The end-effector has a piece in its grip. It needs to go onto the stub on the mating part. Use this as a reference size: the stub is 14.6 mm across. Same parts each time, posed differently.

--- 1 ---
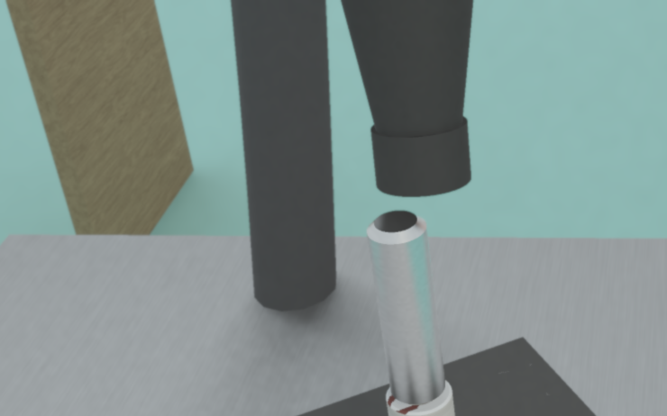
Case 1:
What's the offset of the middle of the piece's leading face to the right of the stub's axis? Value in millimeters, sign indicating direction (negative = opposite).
8.0

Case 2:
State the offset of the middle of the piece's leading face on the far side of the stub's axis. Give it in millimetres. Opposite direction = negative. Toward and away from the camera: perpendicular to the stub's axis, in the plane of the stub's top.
8.7

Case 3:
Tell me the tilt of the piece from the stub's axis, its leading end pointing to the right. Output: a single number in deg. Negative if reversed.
-2

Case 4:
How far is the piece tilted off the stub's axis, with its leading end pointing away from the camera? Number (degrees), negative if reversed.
-11

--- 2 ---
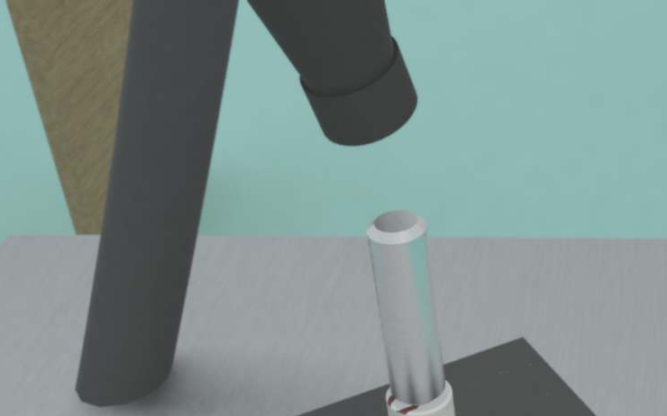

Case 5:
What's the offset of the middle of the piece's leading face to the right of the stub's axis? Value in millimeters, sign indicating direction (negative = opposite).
-2.6

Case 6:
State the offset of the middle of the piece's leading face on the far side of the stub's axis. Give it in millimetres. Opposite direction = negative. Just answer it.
2.4

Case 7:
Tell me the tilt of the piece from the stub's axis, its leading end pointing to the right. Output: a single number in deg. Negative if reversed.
12

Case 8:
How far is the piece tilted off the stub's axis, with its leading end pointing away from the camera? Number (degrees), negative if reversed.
11
